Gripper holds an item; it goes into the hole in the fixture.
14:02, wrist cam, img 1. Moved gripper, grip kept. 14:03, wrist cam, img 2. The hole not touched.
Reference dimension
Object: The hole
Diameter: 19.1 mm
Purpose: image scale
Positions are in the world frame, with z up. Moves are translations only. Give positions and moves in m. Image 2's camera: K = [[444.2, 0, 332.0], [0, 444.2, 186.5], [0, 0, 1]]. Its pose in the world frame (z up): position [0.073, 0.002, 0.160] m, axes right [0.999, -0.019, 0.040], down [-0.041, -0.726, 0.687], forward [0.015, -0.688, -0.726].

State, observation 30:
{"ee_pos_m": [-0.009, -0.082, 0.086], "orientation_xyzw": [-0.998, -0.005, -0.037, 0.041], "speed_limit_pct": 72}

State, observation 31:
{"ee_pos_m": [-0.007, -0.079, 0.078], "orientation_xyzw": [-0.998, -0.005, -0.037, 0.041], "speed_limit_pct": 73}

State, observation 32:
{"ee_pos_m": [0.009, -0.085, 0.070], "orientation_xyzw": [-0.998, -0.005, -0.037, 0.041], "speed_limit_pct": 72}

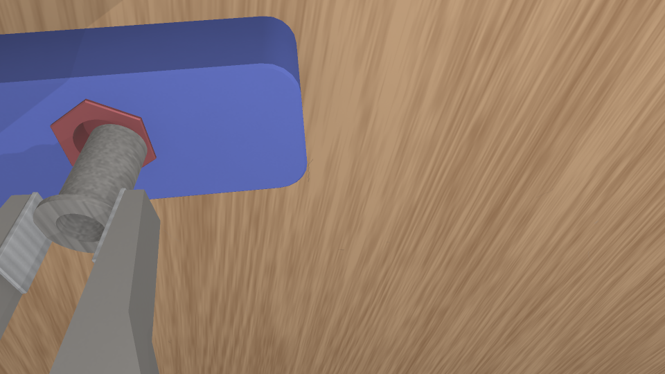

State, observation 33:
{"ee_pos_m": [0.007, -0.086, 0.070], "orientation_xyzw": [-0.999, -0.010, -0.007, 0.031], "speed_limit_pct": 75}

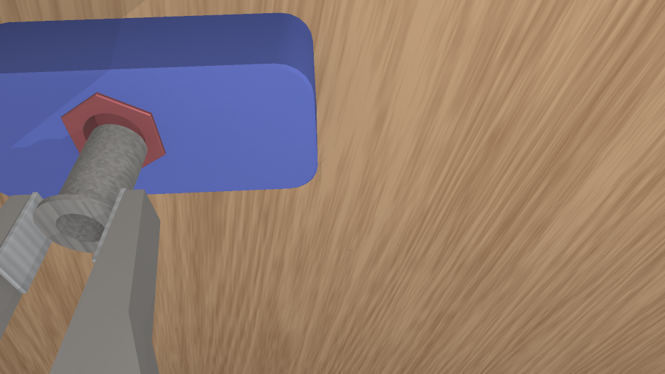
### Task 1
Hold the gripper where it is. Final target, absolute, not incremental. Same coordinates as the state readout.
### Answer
[0.007, -0.086, 0.070]
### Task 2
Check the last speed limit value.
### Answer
75%
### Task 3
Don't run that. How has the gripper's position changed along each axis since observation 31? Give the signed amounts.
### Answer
[0.014, -0.007, -0.008]
